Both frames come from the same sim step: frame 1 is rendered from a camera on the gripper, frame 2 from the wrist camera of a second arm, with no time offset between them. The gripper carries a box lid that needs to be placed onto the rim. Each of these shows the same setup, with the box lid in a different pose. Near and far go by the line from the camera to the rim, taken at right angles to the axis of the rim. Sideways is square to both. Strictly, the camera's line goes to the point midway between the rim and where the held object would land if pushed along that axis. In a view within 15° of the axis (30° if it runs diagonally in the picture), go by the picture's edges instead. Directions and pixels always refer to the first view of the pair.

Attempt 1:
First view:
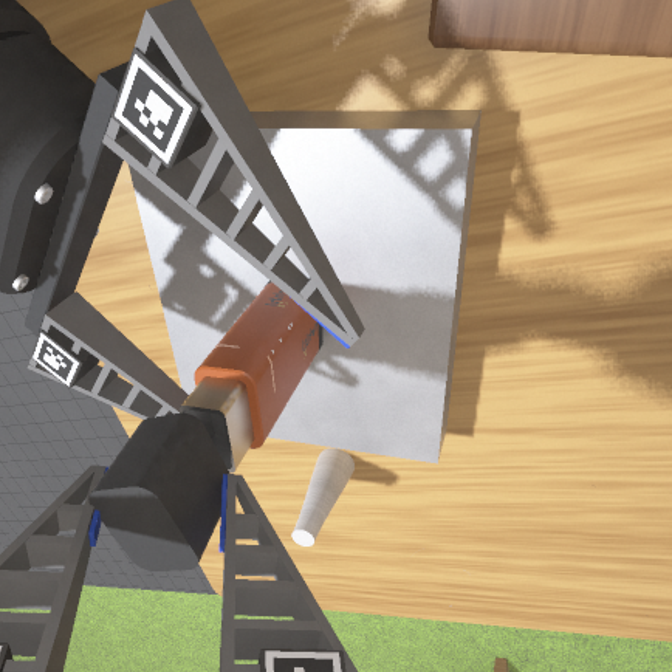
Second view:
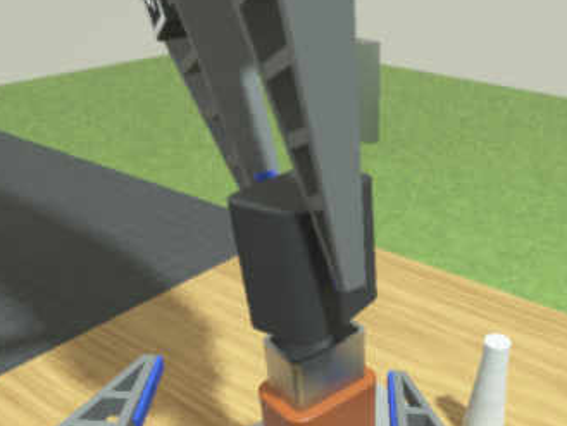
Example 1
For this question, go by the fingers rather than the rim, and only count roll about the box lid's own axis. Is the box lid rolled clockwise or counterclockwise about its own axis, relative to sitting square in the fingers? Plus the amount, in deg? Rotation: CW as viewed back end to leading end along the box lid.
Counterclockwise, 29°
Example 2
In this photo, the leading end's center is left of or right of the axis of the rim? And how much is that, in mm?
Left, 2 mm
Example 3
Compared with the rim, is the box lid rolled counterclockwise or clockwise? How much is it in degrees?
Counterclockwise, 16°
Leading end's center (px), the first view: x=188, y=456

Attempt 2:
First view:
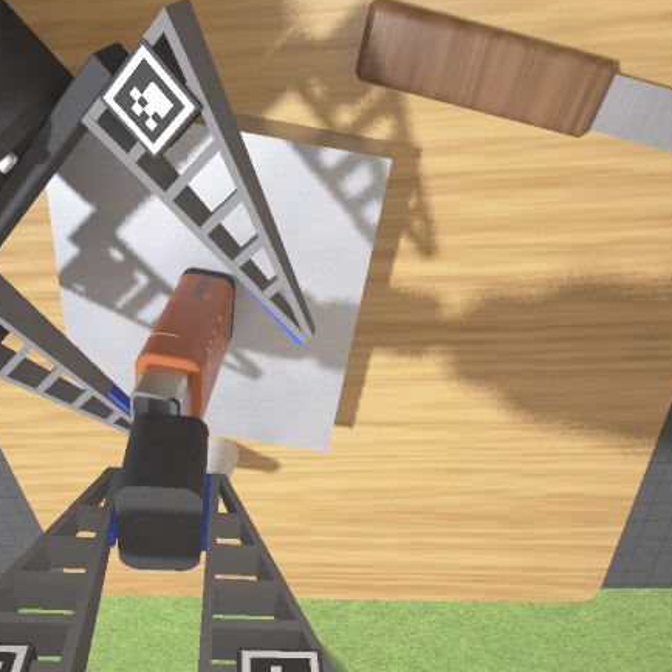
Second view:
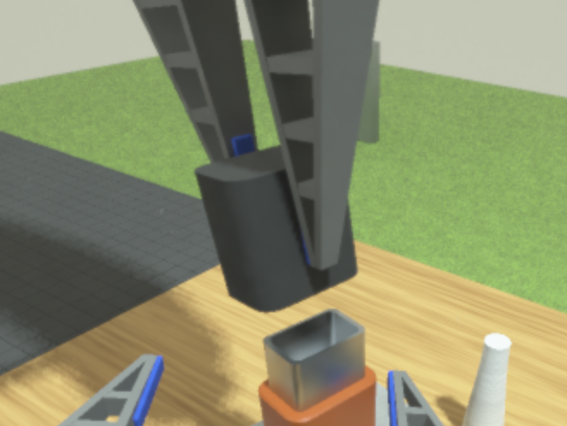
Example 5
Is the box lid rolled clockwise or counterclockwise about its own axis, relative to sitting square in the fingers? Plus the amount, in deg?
0°
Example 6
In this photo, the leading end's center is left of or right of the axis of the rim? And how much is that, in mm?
Right, 7 mm
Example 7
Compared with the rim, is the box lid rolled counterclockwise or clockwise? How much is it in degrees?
0°
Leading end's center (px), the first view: x=170, y=456

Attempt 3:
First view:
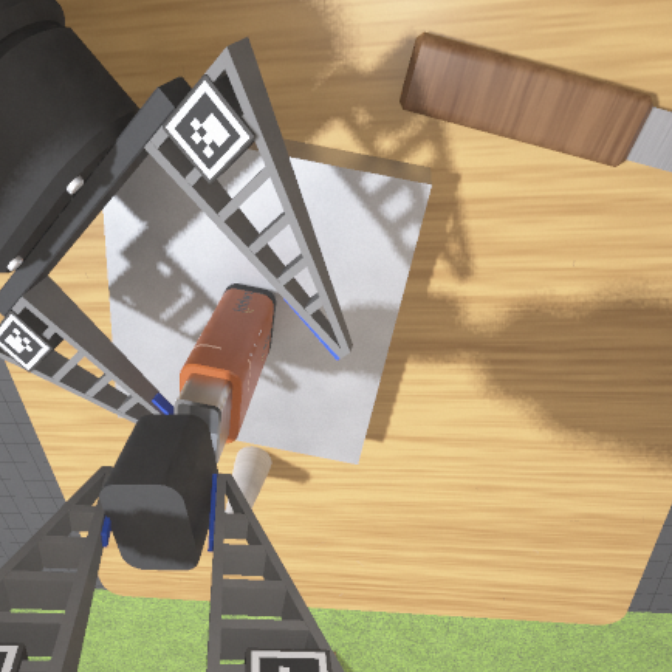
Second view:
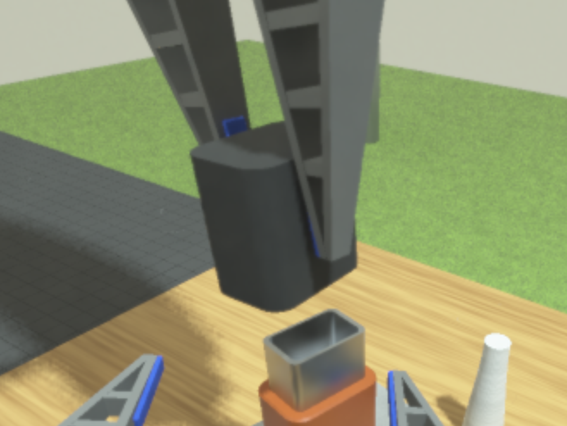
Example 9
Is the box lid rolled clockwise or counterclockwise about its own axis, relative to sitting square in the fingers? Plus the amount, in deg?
Counterclockwise, 12°
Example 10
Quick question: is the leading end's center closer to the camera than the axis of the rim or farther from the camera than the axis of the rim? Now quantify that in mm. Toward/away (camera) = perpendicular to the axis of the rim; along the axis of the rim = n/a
Closer, 5 mm
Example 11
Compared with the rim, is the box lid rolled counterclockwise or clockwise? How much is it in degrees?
Counterclockwise, 12°
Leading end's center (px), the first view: x=180, y=457

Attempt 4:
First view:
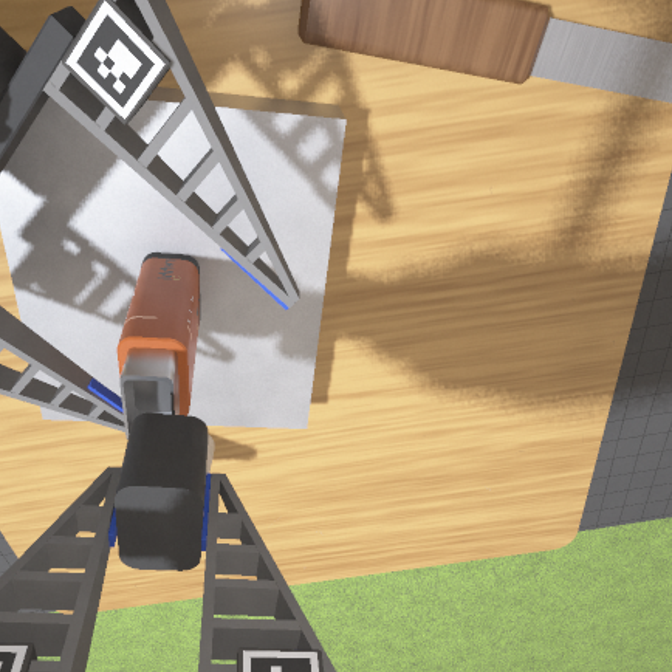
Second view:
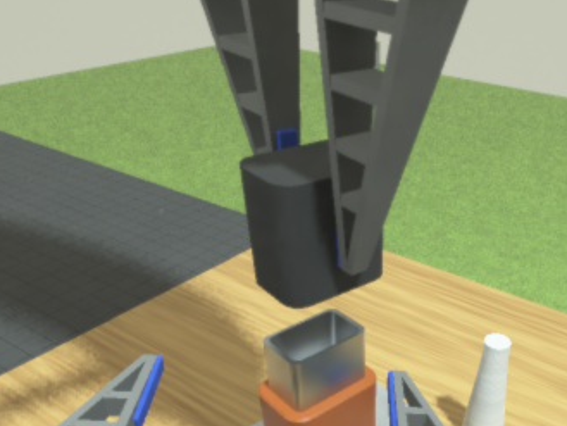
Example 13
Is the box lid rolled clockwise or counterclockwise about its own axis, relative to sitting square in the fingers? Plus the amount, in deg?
0°
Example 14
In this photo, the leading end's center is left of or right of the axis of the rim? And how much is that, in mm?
Right, 8 mm
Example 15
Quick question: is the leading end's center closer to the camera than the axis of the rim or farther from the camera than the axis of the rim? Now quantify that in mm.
Farther, 6 mm
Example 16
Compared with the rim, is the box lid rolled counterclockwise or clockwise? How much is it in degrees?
Clockwise, 3°
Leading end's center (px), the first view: x=170, y=456

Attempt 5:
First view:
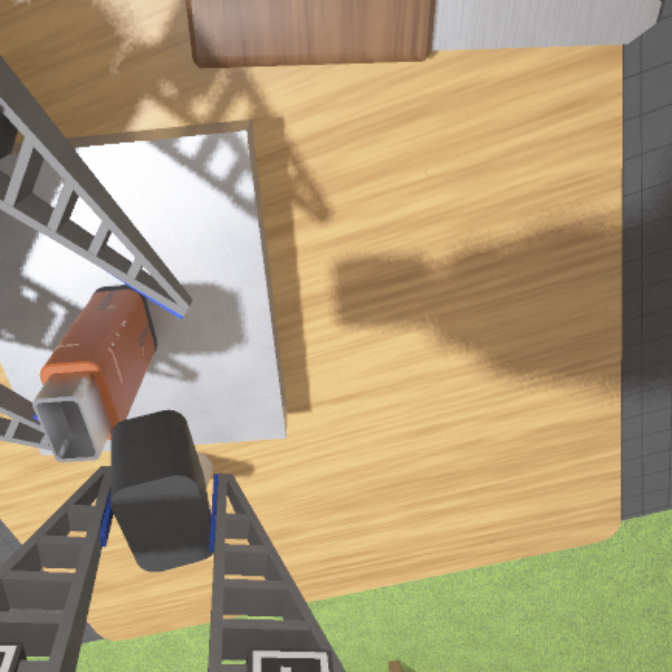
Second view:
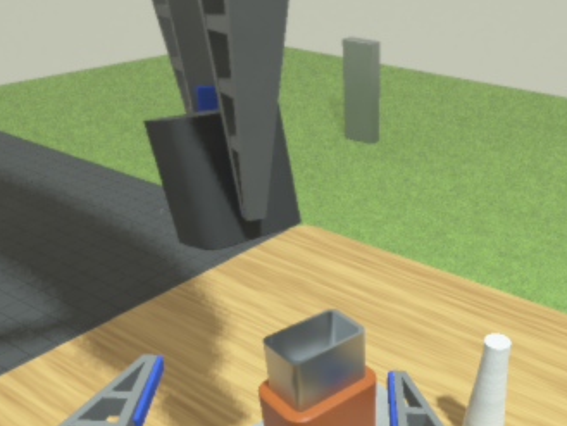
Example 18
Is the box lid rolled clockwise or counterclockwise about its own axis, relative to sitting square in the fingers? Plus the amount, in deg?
Counterclockwise, 16°
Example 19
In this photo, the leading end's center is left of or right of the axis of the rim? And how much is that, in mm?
Right, 27 mm
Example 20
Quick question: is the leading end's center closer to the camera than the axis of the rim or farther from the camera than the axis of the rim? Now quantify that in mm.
Closer, 17 mm
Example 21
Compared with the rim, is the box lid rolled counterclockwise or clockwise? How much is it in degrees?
Counterclockwise, 3°
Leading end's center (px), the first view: x=159, y=457

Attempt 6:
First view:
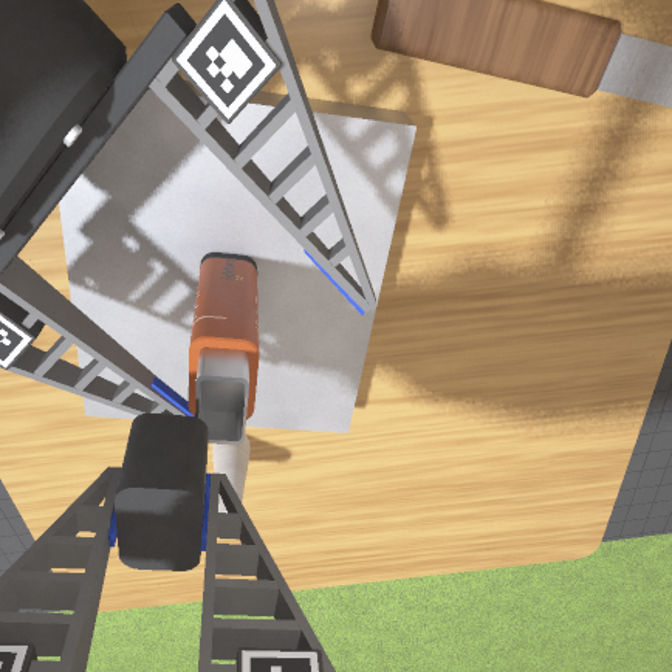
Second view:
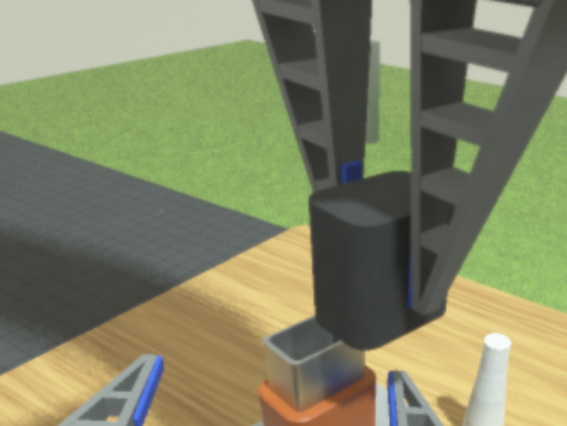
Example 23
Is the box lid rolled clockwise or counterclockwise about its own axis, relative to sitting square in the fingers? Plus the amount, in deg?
0°
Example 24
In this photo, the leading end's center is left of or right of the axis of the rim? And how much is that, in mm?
Left, 13 mm
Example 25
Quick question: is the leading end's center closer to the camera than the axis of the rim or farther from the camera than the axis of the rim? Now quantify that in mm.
Farther, 11 mm
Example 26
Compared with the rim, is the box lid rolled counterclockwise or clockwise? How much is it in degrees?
Clockwise, 1°
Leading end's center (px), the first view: x=170, y=456
